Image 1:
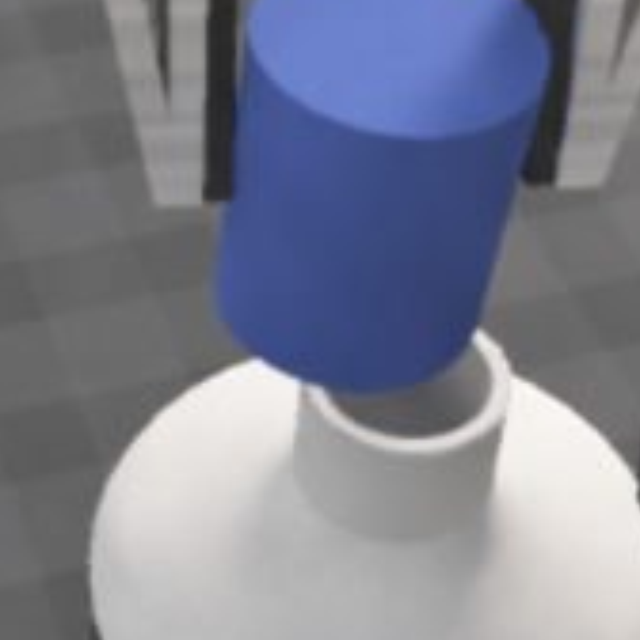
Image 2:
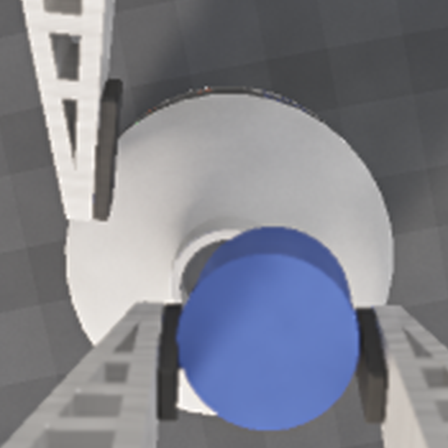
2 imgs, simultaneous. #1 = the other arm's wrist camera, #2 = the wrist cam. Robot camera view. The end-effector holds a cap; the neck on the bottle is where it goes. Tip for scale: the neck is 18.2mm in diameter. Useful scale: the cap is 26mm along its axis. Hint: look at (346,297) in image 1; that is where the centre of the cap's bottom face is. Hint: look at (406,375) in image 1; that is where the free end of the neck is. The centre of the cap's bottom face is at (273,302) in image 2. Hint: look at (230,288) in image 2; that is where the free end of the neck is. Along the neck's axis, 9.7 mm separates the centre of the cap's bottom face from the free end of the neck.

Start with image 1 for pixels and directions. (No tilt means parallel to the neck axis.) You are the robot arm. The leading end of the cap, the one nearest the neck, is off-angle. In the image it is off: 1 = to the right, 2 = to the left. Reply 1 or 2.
2

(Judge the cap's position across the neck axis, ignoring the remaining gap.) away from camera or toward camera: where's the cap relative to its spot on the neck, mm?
toward camera, 1.5 mm

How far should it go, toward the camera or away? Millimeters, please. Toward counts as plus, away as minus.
-1.5 mm
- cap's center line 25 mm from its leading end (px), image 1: (396,52)
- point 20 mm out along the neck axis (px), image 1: (432,198)
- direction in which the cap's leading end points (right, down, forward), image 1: [-0.09, 0.63, 0.77]
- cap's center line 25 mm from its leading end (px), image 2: (268,341)
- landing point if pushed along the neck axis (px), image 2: (270,289)
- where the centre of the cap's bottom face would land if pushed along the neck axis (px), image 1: (337,379)
